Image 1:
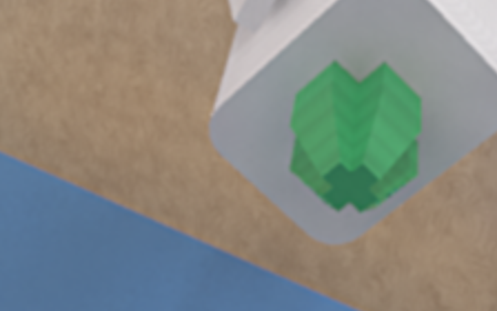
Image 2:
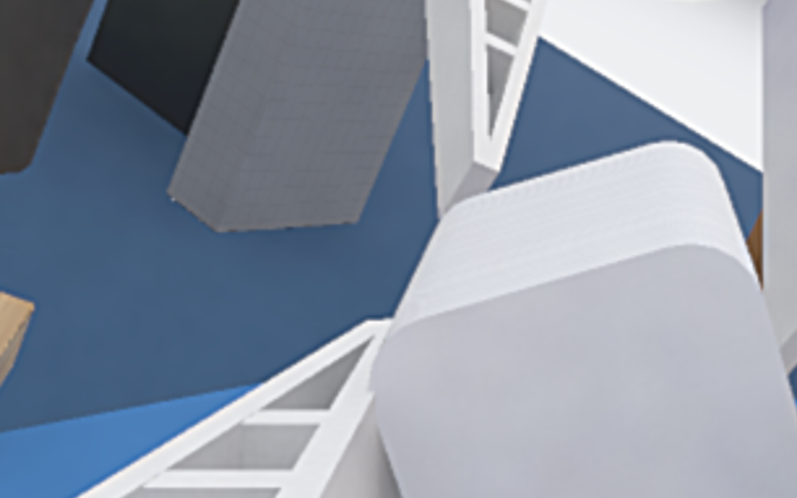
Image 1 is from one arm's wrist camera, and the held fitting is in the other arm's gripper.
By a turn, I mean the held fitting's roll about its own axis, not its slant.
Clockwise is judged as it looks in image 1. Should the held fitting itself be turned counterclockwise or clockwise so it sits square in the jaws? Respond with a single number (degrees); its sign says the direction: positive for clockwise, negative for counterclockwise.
-17
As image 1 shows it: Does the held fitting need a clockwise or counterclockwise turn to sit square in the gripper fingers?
Counterclockwise
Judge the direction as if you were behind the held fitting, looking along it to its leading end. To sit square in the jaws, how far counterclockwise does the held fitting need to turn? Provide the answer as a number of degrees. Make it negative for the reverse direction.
-17
